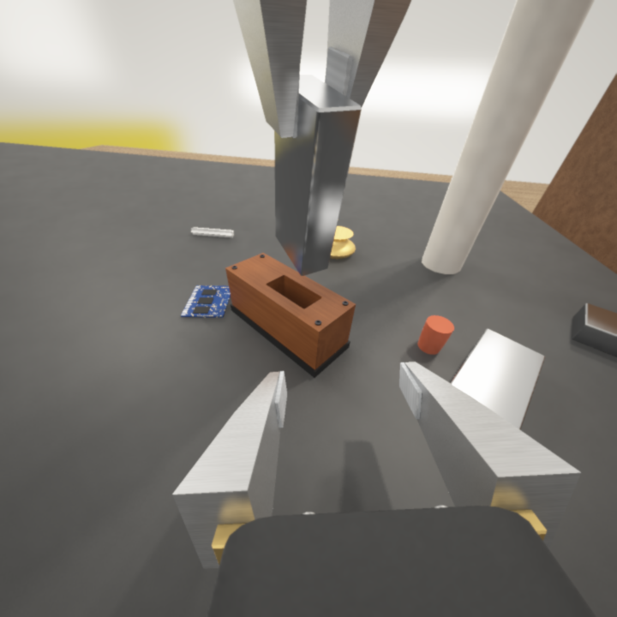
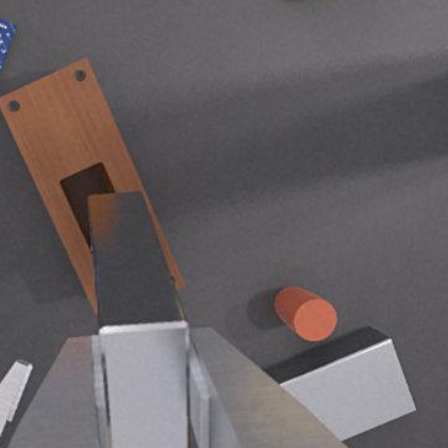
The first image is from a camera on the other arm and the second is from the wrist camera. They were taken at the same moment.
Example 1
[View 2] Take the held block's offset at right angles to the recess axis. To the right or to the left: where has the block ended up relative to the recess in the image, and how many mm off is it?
To the right, 3.0 mm
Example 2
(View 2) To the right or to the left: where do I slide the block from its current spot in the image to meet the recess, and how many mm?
To the left, 3.0 mm
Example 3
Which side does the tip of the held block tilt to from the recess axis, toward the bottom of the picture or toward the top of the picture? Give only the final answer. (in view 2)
up
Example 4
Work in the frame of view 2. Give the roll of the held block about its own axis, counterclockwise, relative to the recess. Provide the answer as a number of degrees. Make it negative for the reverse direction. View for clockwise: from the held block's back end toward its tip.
-19
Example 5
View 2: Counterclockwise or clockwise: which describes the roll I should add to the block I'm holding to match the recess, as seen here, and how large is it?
Counterclockwise, 19°.
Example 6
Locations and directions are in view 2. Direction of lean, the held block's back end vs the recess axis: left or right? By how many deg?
2 deg left
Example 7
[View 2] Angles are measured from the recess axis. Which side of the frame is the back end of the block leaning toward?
Left
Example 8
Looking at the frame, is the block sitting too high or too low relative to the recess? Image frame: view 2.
Too low
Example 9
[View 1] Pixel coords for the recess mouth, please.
(293, 290)
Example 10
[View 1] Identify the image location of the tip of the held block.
(300, 252)
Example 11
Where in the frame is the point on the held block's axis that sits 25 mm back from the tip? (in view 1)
(303, 219)
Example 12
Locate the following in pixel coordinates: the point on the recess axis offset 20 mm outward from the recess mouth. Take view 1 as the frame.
(293, 267)
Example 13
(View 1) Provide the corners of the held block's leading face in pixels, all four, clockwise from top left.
(276, 236), (299, 231), (326, 268), (301, 276)
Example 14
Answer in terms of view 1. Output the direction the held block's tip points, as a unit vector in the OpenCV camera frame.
[-0.09, 0.59, 0.80]
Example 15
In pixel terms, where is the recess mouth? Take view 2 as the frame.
(100, 216)
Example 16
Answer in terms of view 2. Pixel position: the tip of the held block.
(118, 246)
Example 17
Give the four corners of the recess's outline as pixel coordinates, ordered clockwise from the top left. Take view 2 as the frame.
(58, 180), (102, 160), (142, 251), (99, 271)
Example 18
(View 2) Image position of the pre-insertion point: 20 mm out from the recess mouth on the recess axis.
(105, 224)
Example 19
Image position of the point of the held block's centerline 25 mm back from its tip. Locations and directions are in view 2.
(124, 279)
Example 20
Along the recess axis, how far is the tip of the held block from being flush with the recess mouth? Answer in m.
0.0344 m
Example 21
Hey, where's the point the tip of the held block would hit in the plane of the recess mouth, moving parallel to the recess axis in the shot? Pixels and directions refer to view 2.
(107, 229)
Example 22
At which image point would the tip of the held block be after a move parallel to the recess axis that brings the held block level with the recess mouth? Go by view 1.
(299, 293)
